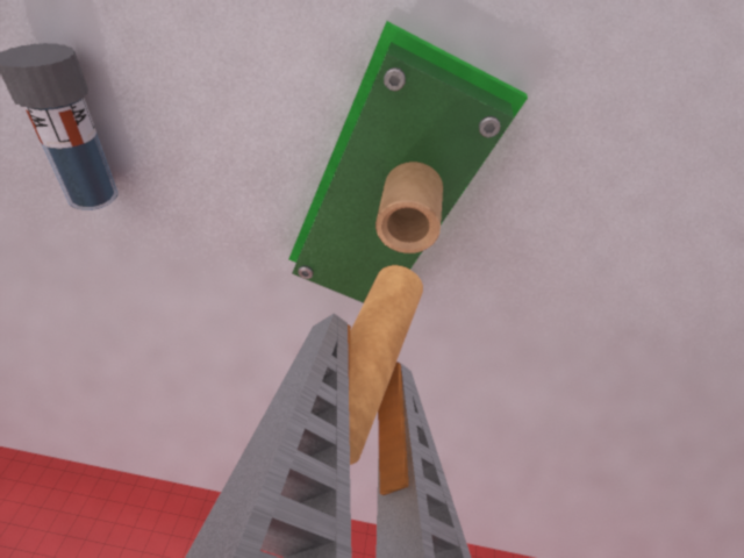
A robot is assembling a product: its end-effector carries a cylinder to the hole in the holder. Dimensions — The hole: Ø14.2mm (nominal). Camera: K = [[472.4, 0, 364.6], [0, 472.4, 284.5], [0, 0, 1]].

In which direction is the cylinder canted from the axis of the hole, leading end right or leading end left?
Right
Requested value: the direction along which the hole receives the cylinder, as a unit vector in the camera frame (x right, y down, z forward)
[0.15, -0.68, 0.72]
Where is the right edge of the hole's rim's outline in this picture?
[429, 231]
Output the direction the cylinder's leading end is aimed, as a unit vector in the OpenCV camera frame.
[0.33, -0.63, 0.70]
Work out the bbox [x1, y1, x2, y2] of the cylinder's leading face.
[383, 266, 419, 296]
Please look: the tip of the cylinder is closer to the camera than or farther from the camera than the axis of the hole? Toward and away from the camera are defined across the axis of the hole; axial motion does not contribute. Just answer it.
Farther
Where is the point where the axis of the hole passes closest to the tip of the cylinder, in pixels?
[400, 278]
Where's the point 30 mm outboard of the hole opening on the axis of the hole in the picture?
[398, 290]
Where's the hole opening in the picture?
[407, 228]
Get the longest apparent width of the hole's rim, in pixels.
43
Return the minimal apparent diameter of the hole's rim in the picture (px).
35
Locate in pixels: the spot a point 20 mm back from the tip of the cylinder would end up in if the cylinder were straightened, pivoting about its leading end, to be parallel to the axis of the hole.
[394, 332]
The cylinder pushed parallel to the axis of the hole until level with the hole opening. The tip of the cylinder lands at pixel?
[408, 231]
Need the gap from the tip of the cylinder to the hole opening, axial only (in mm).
25
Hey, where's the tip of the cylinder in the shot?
[401, 281]
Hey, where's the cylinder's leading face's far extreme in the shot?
[399, 295]
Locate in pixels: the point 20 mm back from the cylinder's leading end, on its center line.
[380, 329]
